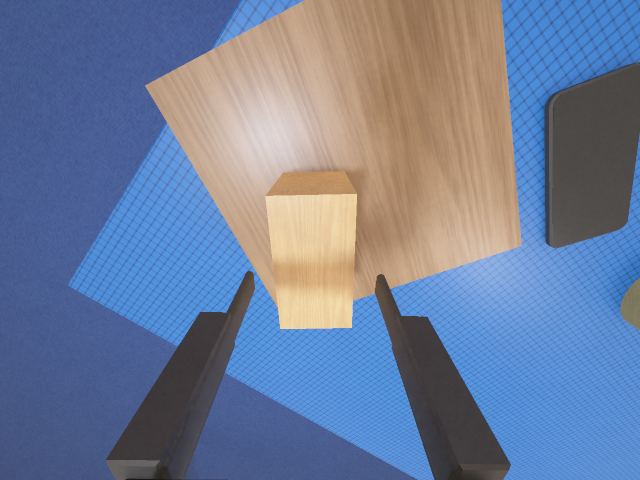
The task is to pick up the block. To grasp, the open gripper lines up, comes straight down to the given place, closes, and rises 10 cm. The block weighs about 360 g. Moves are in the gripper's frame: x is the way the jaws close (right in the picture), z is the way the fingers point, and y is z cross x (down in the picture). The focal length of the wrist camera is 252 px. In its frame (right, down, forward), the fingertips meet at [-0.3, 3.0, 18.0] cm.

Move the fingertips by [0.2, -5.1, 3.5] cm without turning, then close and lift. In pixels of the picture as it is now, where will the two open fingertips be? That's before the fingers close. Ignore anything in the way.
[263, 197] and [376, 200]

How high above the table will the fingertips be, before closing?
6.3 cm

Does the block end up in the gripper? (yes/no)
yes

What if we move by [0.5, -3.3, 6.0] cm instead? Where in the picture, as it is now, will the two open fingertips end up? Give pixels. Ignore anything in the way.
[273, 210] and [371, 213]

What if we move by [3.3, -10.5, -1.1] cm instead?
[299, 118] and [468, 123]

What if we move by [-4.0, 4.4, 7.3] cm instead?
[236, 276] and [318, 278]

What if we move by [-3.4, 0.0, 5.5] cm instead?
[231, 245] and [326, 248]

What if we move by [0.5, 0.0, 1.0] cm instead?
[265, 273] and [379, 275]

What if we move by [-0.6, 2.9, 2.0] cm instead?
[255, 296] and [359, 298]

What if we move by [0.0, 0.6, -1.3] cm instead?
[251, 299] and [378, 302]

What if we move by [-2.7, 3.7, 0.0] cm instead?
[223, 320] and [335, 322]
